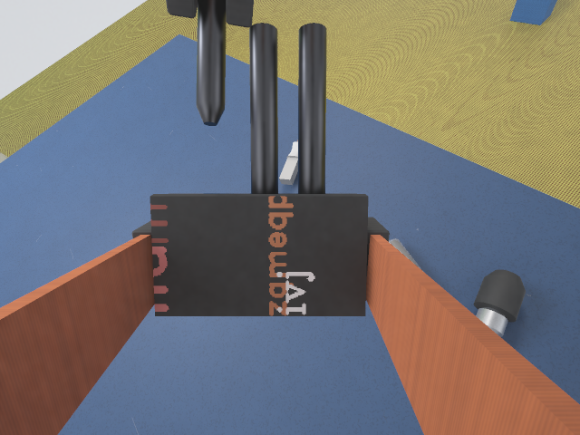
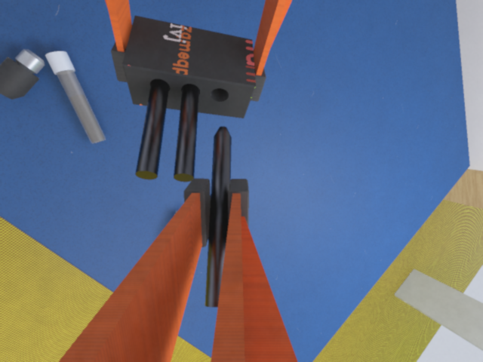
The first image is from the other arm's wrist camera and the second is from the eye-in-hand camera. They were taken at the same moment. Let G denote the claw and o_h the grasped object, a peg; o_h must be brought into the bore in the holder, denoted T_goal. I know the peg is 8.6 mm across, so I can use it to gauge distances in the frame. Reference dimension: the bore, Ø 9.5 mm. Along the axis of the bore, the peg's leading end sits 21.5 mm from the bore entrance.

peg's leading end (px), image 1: (210, 124)
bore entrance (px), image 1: (217, 193)
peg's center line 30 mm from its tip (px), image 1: (212, 27)
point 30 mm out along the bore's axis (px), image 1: (215, 96)
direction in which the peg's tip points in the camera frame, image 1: [-0.02, 1.00, 0.00]
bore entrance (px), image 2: (219, 95)
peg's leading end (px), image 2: (223, 128)
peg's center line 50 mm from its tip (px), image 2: (219, 232)
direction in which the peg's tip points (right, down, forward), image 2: [0.01, -0.94, 0.34]
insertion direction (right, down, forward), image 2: [-0.03, -0.91, 0.41]
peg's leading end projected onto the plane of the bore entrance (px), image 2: (223, 94)
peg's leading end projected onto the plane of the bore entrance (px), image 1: (212, 193)

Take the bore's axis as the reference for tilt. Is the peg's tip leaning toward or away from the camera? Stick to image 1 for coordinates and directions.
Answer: It's leaning toward the camera.

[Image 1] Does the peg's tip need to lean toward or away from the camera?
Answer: It needs to lean away from the camera.

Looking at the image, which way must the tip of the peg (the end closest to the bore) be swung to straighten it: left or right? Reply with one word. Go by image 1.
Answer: right

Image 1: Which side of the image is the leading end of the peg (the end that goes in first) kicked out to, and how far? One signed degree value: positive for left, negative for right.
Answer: 2°
